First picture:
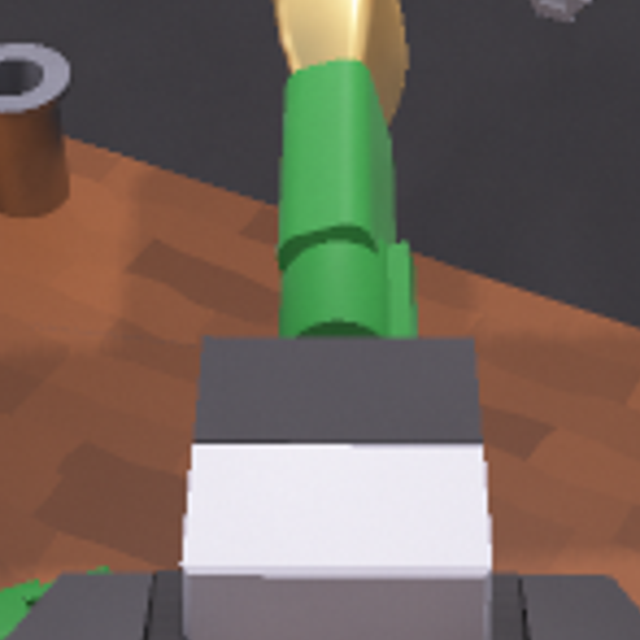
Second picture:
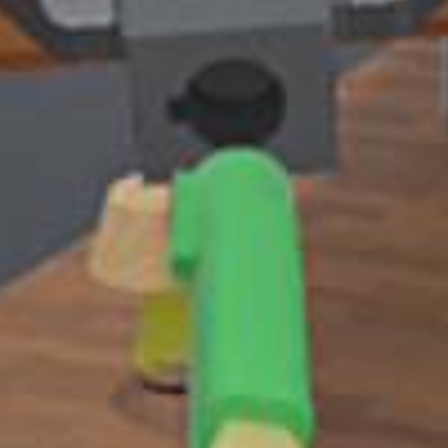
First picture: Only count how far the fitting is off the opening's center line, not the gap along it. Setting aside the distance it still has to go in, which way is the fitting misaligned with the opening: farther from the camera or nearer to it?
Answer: Farther
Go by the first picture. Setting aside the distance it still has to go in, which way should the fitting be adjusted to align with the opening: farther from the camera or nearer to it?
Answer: Nearer
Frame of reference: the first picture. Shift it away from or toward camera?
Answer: Toward
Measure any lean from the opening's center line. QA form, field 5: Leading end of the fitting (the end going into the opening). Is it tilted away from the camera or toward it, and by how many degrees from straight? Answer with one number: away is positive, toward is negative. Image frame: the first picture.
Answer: -2°
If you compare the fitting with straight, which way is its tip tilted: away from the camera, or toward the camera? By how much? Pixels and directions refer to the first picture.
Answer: Toward the camera, 2 degrees
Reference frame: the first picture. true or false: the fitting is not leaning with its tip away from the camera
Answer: true
